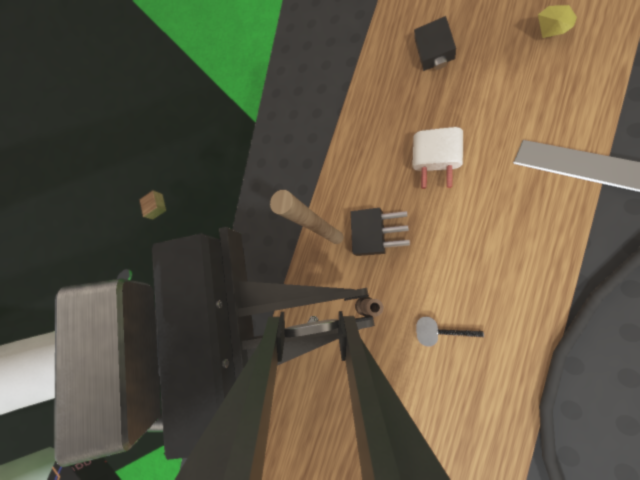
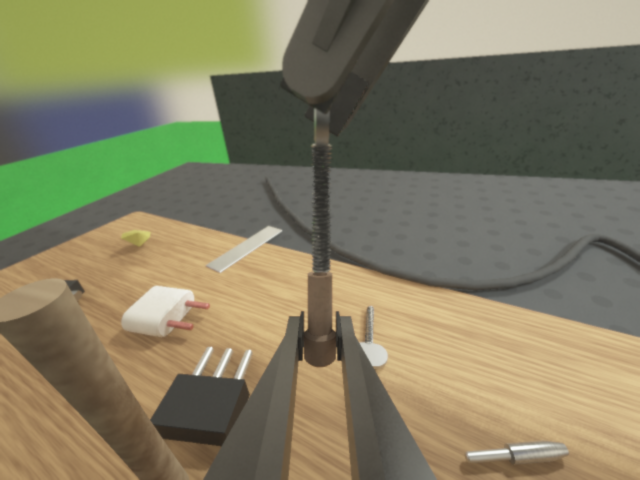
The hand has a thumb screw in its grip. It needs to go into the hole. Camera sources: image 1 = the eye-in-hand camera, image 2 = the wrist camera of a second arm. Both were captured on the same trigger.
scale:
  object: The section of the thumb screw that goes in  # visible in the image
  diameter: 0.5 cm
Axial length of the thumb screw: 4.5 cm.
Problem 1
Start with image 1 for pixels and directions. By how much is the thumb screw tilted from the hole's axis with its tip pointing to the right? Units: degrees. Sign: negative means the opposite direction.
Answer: 2
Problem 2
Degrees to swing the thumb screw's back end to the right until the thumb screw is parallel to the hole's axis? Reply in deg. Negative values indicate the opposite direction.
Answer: 2
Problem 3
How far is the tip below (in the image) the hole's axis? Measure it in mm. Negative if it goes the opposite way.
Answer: 6
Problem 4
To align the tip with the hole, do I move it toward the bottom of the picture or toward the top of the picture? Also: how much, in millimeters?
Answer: Up, 6 mm
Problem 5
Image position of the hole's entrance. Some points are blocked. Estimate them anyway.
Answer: [374, 307]
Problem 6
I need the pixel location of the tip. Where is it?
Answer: [313, 320]
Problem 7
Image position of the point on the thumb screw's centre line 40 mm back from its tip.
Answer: [311, 328]
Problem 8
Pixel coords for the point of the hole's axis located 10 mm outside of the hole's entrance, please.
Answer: [378, 308]
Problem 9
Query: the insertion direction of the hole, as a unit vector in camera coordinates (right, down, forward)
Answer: [-0.03, 0.20, 0.98]
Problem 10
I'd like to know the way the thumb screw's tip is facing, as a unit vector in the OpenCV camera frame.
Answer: [0.00, 0.20, 0.98]
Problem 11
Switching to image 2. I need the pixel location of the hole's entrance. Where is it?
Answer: [319, 273]
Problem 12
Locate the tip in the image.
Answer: [321, 270]
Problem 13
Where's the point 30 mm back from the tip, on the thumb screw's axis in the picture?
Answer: [321, 147]
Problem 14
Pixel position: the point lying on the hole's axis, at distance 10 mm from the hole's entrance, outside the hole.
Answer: [319, 247]
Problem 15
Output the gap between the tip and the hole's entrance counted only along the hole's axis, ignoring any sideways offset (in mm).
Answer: 10 mm
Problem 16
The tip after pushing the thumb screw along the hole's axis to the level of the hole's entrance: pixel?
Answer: [321, 309]
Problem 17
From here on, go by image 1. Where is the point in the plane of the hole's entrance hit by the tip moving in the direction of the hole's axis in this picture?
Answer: [313, 319]
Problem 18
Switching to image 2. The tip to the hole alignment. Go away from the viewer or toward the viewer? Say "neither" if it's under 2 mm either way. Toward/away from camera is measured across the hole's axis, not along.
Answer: Away
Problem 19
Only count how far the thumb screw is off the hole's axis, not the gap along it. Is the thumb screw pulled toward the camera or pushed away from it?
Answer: pulled
